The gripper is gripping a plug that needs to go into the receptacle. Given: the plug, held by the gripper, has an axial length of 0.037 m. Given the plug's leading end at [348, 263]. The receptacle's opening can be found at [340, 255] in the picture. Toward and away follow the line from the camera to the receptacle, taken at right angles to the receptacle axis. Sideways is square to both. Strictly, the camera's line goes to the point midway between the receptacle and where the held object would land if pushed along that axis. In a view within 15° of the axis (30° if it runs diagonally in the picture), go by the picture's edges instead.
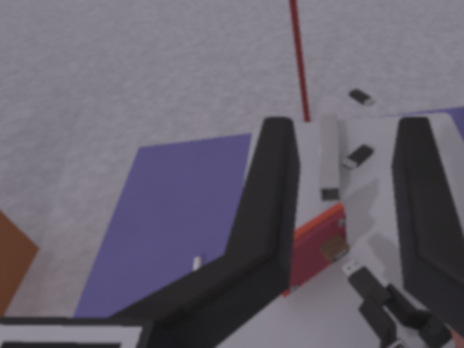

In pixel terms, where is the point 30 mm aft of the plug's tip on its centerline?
[376, 296]

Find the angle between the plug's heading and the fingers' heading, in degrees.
0°

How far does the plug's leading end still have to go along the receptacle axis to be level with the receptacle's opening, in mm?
8.9 mm

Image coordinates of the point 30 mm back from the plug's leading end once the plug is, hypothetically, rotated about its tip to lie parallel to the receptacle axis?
[376, 294]

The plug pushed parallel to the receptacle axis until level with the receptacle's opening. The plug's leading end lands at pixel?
[340, 255]
